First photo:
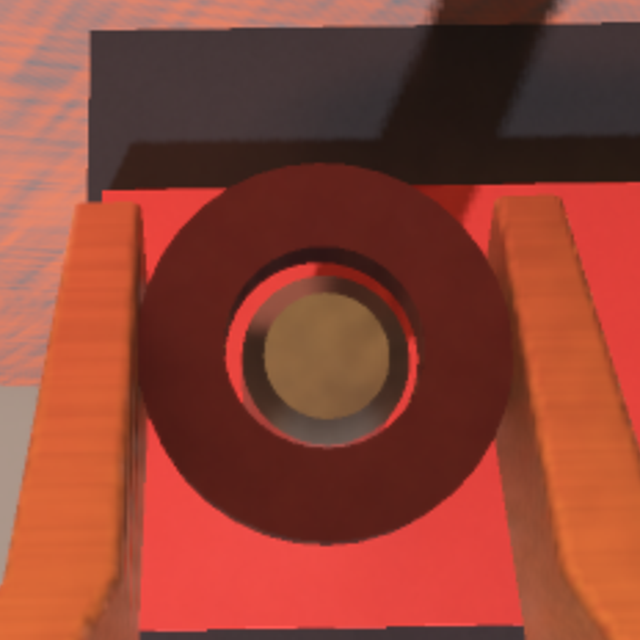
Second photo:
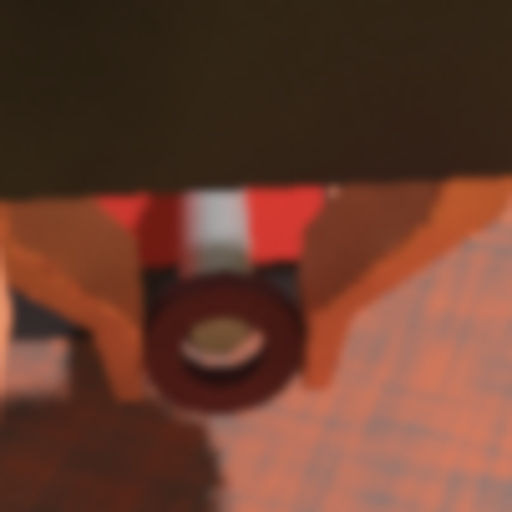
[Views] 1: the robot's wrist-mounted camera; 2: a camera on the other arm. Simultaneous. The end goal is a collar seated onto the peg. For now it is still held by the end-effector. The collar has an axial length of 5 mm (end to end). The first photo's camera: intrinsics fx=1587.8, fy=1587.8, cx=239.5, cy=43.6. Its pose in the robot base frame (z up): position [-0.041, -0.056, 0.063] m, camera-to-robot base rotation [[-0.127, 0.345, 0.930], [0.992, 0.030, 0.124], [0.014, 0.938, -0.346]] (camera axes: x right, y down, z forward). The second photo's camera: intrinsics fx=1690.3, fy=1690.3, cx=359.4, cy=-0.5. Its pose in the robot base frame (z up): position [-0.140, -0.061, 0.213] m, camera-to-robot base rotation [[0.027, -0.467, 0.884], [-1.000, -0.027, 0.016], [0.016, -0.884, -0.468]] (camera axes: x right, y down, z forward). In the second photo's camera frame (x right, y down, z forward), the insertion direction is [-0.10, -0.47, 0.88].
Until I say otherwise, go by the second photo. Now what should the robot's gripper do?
It's lined up and straight, so slide it straight on.
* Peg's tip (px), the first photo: (326, 355)
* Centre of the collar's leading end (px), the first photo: (321, 357)
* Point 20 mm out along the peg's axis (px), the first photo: (343, 297)
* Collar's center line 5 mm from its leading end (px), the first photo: (324, 345)
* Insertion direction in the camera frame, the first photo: [0.00, 0.35, 0.94]
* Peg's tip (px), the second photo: (219, 332)
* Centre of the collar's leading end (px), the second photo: (221, 332)
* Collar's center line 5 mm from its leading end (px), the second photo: (223, 353)
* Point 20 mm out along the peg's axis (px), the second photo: (223, 421)
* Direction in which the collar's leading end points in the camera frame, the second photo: [-0.11, -0.47, 0.88]
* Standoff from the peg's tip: 0.2 mm
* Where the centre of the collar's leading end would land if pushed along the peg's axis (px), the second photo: (221, 331)
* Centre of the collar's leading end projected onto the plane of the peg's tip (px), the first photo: (321, 357)
